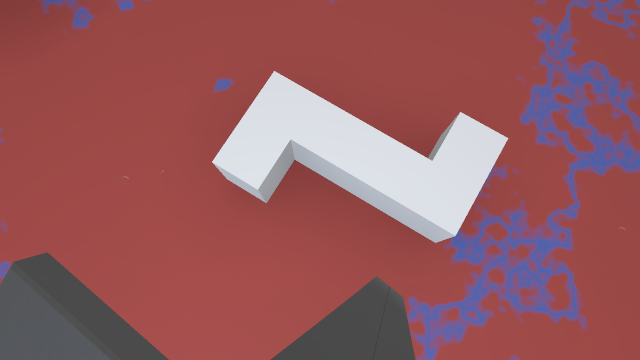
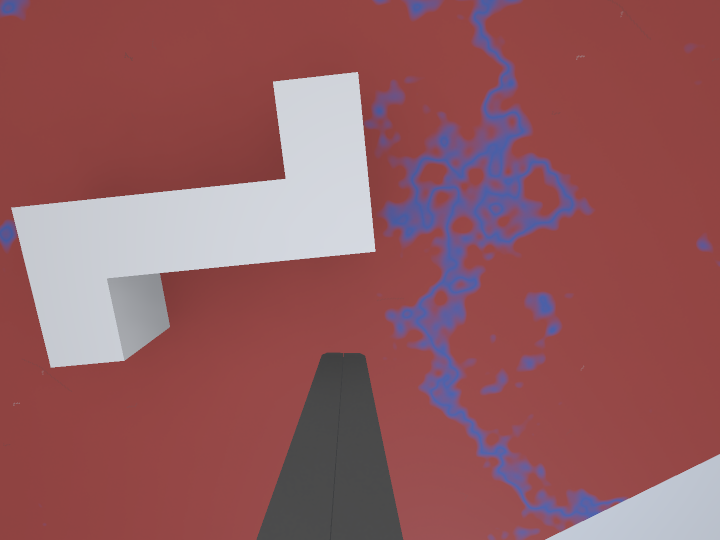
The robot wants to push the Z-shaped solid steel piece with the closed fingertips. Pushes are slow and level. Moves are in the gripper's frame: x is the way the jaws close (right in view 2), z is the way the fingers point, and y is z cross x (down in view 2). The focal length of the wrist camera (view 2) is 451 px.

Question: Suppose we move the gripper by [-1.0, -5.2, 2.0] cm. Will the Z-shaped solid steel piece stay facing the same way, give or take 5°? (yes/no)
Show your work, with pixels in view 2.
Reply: The push goes from [343, 359] to [306, 152].
In view 2, it goes mostly up.
The center of mass is at [213, 224]. Projected to the push's height, it's at [200, 228].
The push's line passes right of the center of mass.
Pushing up, right of the center of mass, turns it counterclockwise.
Answer: no
